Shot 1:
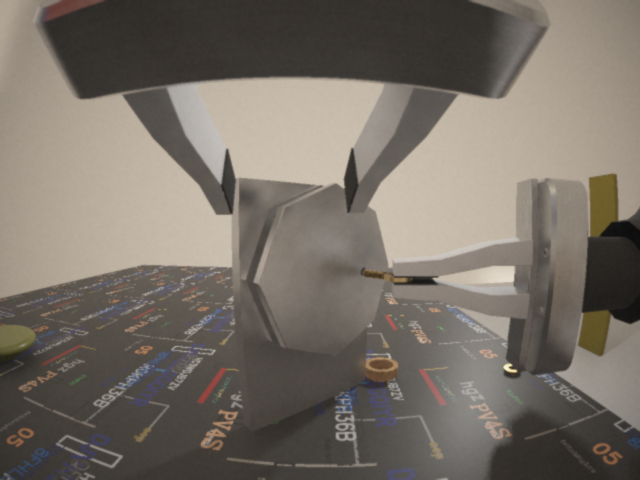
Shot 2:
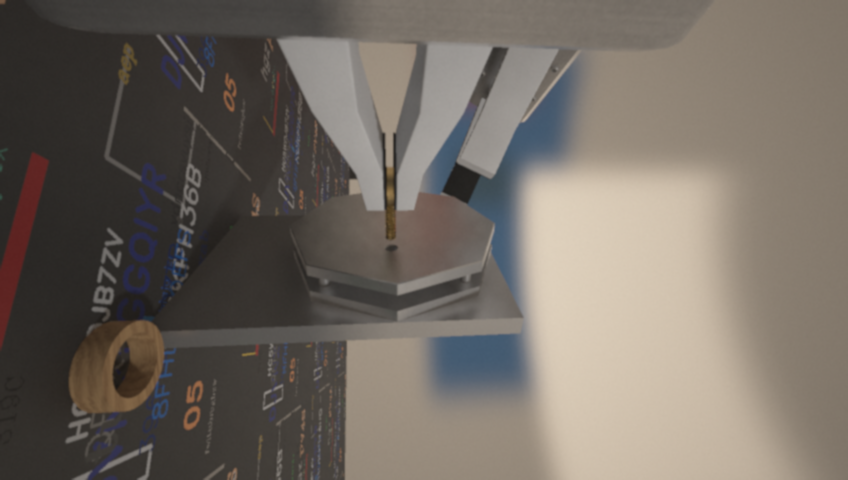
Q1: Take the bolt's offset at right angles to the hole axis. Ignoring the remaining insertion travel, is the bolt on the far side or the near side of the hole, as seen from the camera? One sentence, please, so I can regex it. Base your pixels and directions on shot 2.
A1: It is on the far side.
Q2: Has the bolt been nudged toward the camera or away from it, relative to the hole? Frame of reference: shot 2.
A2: Away from it
